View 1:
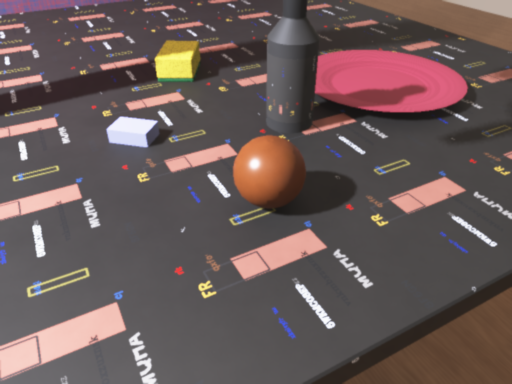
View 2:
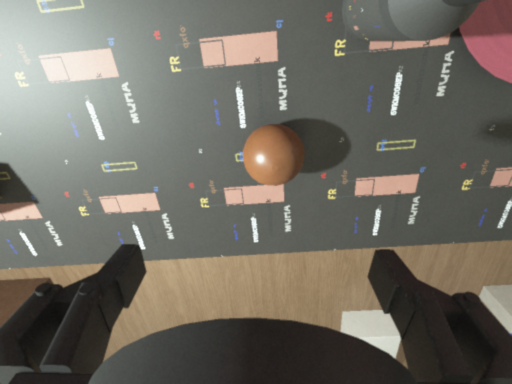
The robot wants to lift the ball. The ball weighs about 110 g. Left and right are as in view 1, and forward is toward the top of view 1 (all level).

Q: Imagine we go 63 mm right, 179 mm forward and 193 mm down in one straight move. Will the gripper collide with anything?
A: Yes
